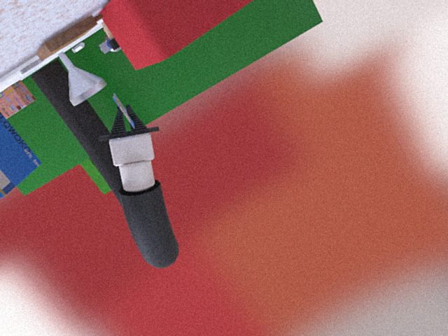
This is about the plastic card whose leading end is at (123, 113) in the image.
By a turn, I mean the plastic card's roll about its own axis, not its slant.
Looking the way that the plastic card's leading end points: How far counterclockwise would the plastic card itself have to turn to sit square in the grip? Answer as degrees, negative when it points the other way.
23.7

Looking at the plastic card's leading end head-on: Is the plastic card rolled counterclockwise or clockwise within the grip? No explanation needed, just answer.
counterclockwise

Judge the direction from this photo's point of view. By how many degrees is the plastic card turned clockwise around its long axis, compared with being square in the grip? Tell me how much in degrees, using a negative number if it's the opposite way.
-23.7
